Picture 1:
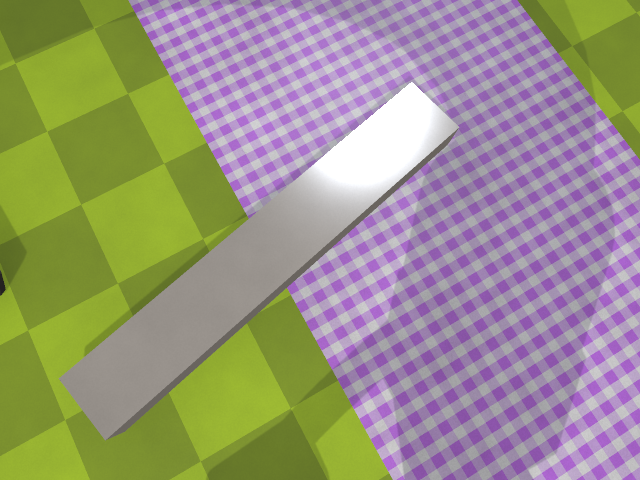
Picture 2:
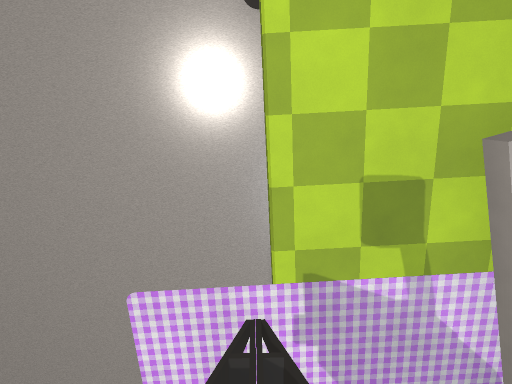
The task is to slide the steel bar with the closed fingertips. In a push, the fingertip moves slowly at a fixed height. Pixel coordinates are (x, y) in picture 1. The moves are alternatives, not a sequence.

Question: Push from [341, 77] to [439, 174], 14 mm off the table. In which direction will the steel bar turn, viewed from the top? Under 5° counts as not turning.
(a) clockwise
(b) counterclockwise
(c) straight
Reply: a

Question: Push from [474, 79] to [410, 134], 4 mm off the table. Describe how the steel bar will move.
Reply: It slides along with almost no turn.

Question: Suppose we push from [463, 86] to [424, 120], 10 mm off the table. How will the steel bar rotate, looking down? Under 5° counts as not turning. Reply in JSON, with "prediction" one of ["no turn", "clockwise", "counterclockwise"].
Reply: {"prediction": "no turn"}

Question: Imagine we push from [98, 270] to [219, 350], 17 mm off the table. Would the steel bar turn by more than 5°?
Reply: Yes

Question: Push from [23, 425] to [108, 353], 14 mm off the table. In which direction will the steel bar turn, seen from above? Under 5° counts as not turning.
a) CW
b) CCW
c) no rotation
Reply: c
